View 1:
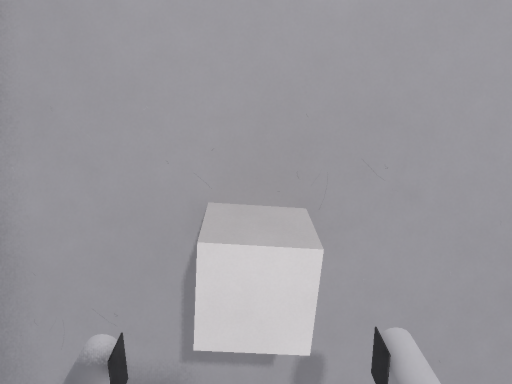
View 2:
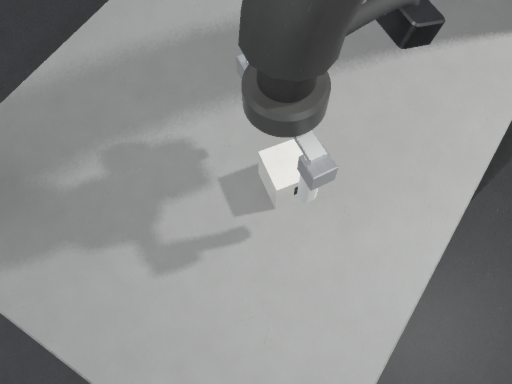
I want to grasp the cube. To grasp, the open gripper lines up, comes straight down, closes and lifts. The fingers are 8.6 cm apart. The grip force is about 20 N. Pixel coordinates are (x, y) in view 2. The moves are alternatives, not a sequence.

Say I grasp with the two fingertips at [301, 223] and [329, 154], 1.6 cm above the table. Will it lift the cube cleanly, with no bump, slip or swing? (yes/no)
no

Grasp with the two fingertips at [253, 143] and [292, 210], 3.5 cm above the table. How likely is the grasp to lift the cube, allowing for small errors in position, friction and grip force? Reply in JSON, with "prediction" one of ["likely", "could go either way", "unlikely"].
{"prediction": "likely"}

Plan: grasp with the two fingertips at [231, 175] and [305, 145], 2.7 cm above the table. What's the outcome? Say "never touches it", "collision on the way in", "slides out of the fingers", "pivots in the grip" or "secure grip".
secure grip

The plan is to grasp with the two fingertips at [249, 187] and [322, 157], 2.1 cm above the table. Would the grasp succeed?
Yes.

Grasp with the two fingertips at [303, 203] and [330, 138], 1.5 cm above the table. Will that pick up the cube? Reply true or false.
false

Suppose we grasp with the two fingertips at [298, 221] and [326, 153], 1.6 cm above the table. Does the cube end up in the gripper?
No
